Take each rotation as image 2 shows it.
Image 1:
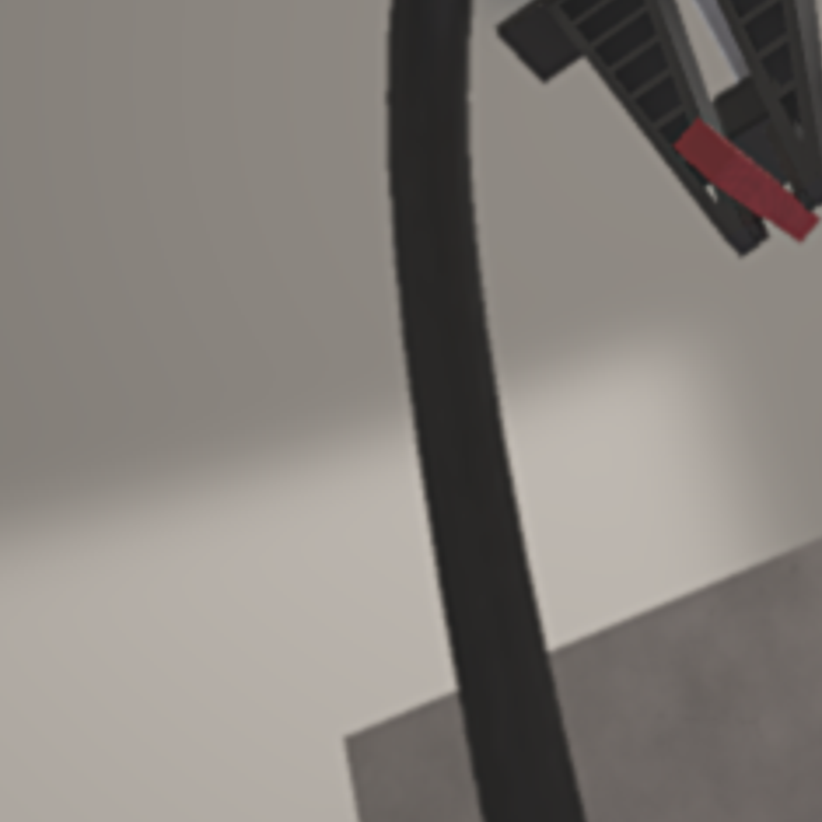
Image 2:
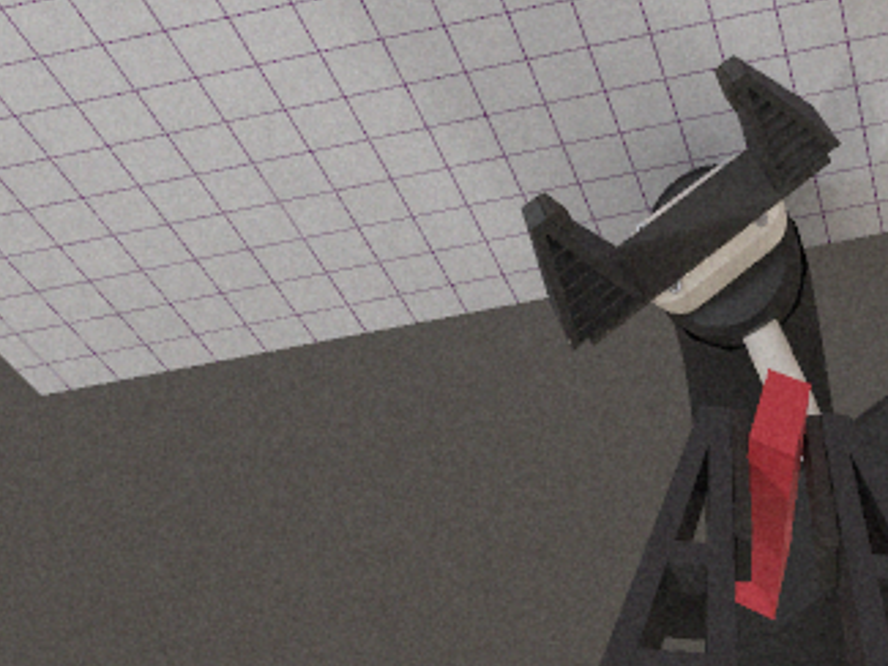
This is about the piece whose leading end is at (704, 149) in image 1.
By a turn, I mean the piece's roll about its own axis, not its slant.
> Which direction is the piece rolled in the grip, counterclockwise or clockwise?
Clockwise

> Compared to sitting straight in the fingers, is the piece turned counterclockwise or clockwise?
Clockwise
